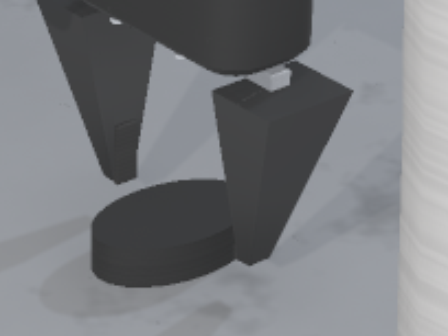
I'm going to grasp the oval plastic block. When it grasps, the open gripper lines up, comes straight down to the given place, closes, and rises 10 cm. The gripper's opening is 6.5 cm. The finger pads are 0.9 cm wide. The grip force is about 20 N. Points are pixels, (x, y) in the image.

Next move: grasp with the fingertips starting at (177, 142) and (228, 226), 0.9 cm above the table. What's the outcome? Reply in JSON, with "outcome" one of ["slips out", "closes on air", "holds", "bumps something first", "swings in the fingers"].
{"outcome": "bumps something first"}
